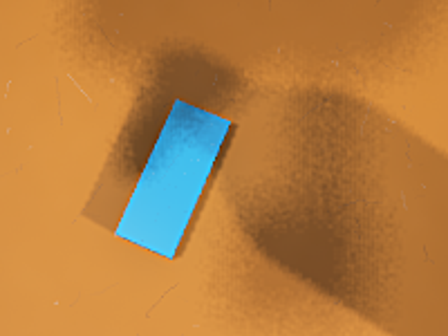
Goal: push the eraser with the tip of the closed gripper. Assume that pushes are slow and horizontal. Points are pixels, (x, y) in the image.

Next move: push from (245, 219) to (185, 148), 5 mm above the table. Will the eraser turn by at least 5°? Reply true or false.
true
